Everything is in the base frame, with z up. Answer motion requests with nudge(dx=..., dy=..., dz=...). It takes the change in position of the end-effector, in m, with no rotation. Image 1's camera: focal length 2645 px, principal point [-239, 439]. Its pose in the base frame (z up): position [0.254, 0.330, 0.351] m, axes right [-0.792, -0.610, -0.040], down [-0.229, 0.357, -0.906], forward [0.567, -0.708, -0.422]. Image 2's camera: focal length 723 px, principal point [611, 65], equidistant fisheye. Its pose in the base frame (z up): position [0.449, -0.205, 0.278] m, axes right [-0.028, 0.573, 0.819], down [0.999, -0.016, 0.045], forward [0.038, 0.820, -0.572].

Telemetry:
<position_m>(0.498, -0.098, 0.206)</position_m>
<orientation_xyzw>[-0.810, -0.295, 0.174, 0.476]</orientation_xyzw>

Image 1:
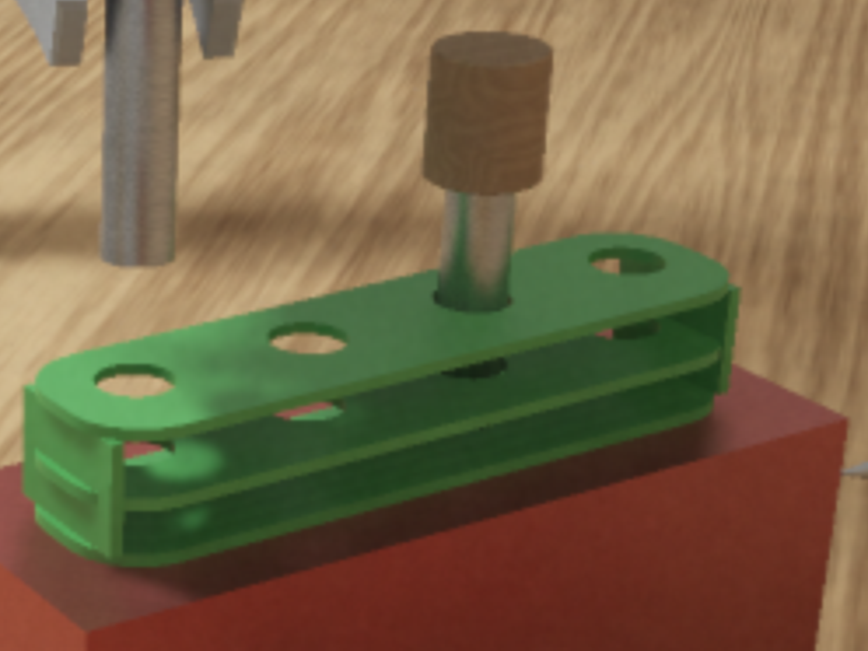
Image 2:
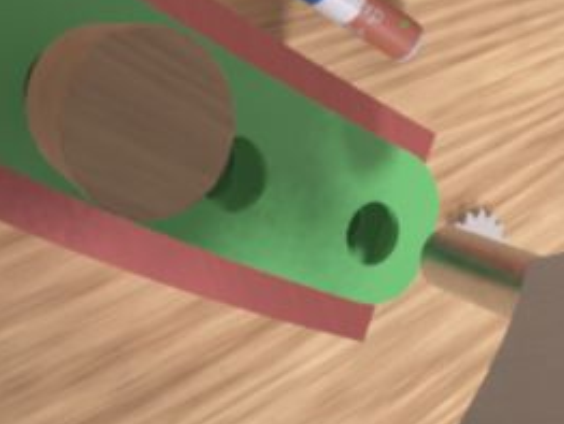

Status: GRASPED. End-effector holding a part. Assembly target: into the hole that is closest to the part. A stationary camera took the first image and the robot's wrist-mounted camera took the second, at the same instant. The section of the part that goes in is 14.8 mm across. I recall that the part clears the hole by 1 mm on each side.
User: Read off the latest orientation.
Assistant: [-0.810, -0.295, 0.174, 0.476]
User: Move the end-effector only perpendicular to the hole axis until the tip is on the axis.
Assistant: nudge(dx=0.000, dy=0.000, dz=0.000)
